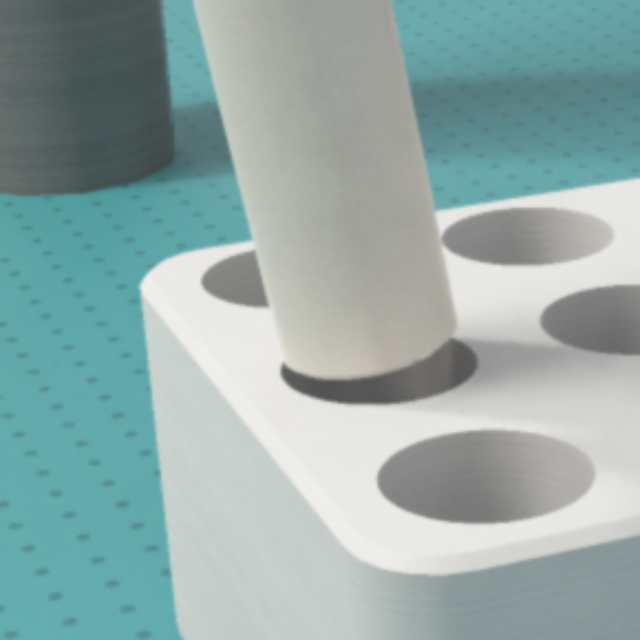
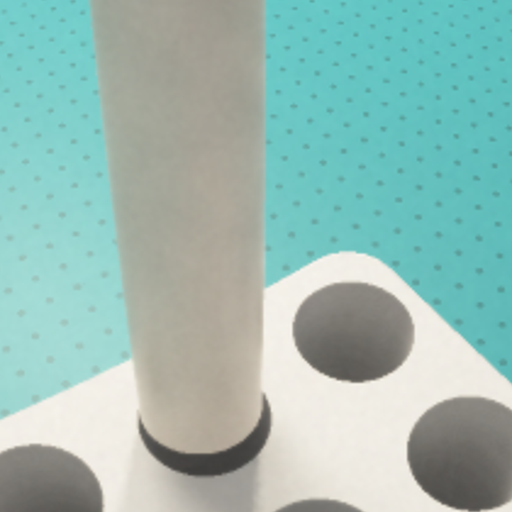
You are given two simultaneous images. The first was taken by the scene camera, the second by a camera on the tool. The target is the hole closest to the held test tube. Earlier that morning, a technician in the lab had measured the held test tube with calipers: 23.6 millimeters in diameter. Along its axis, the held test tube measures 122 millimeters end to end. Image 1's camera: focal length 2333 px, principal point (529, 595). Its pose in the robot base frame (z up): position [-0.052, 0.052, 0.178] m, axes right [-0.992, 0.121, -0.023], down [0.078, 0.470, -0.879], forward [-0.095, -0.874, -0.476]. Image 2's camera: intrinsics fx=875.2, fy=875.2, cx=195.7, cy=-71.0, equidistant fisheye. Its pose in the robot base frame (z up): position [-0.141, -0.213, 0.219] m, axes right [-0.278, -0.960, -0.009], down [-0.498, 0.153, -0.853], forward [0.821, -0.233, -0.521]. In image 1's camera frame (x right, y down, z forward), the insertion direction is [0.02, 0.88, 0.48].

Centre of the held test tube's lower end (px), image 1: (371, 345)
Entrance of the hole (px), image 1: (379, 365)
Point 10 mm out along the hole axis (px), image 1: (375, 294)
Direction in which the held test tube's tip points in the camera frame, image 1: [0.18, 0.86, 0.47]
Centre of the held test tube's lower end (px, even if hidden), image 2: (200, 407)
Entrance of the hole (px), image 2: (204, 417)
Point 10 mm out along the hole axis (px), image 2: (204, 394)
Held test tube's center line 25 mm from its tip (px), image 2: (195, 326)
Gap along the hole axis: 3 mm
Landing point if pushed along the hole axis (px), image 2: (200, 415)
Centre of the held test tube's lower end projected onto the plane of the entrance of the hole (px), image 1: (373, 367)
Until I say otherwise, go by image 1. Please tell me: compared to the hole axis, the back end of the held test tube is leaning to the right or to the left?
Left
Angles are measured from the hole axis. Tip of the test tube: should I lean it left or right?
Left.
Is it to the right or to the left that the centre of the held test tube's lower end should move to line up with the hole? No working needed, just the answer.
Right
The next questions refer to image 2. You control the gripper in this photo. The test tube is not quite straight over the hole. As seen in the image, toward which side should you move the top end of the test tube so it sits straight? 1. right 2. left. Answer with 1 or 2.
1
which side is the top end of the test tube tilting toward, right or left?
left
